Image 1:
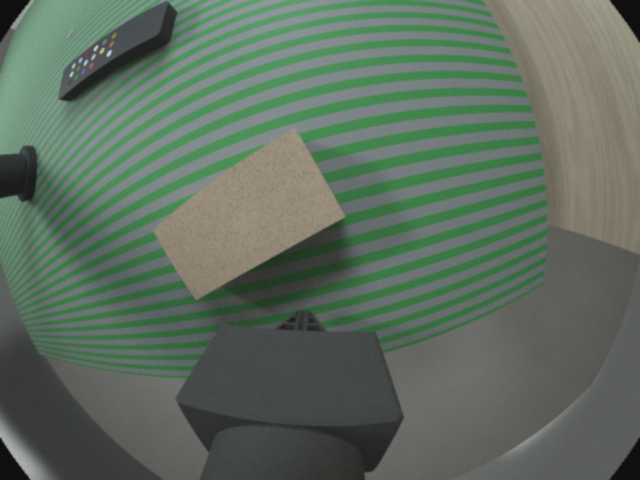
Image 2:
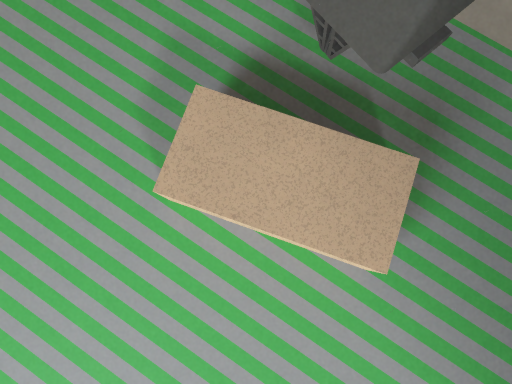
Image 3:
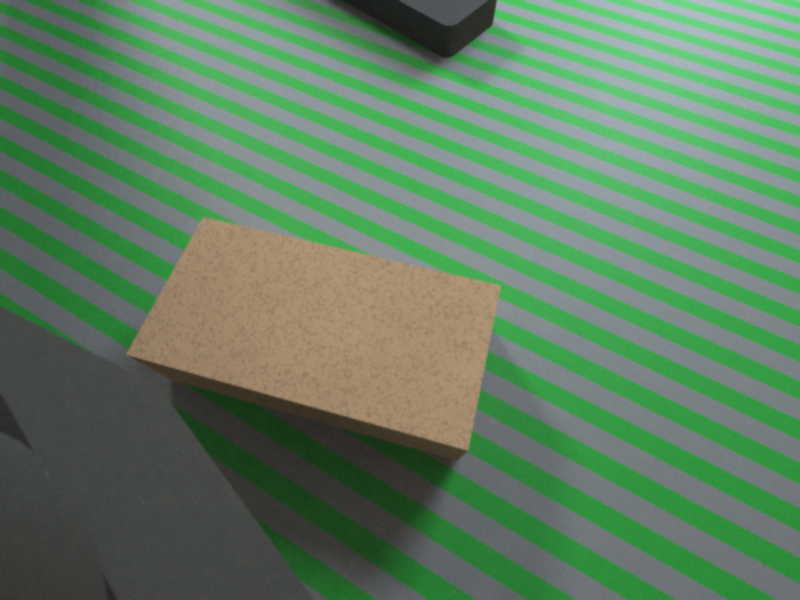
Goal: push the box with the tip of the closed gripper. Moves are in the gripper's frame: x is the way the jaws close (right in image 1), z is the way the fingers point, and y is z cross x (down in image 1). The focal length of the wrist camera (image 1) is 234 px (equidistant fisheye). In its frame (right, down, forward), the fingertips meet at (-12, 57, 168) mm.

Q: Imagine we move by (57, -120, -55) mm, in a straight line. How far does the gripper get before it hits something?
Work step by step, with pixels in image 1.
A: Path of the gripper's tip: (304, 316) to (431, 134)
Height above the table: 15 mm to 70 mm
Nothing is in the way.
Answer: All the way
